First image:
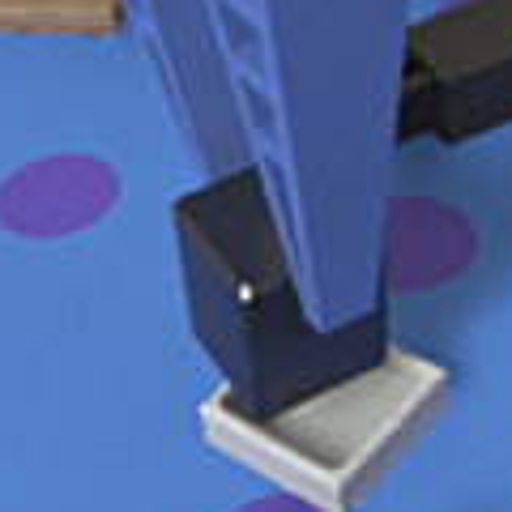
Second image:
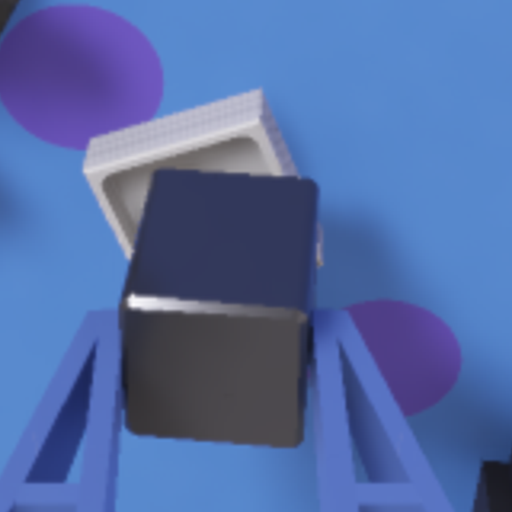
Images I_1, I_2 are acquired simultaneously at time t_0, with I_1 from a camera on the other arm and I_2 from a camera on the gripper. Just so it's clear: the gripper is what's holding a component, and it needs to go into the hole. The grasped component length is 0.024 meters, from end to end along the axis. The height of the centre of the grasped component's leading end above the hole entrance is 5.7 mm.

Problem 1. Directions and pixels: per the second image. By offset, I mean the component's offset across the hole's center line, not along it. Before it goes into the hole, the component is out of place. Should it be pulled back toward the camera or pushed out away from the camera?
Pushed out
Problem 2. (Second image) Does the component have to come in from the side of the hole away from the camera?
No
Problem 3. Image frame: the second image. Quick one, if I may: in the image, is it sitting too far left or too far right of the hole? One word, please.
right
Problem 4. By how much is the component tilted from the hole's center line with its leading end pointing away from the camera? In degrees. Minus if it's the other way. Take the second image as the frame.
-1.4
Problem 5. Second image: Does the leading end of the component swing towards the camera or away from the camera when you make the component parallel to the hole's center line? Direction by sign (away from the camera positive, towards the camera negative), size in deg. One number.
1.4
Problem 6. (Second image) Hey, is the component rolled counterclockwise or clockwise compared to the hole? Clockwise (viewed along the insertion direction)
Clockwise
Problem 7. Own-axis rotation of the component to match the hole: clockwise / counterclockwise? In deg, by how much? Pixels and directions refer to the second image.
Counterclockwise, 21.0°
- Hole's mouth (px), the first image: [322, 387]
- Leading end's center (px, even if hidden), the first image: [288, 346]
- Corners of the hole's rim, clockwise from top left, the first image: [213, 403], [310, 310], [432, 371], [336, 474]
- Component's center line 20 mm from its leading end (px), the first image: [278, 237]
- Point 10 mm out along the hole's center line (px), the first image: [315, 335]
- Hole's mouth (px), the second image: [204, 220]
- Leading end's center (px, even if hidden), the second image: [235, 236]
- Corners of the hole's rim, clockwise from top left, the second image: [95, 177], [253, 131], [310, 262], [158, 302]
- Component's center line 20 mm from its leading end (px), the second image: [216, 352]
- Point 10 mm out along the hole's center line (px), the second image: [199, 271]
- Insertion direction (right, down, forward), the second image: [0.06, -0.46, 0.89]
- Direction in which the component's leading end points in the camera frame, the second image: [0.11, -0.48, 0.87]
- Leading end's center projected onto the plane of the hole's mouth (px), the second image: [237, 207]
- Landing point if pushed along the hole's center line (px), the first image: [293, 375]
